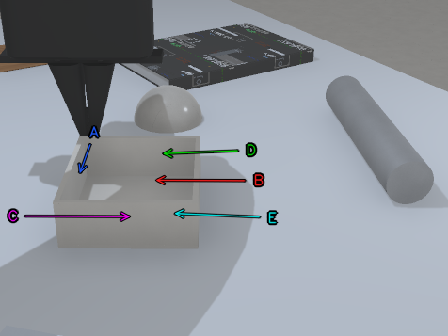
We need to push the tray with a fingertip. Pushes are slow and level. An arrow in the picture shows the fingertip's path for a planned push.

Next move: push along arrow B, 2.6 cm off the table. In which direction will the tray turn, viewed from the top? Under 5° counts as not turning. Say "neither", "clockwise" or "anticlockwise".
neither
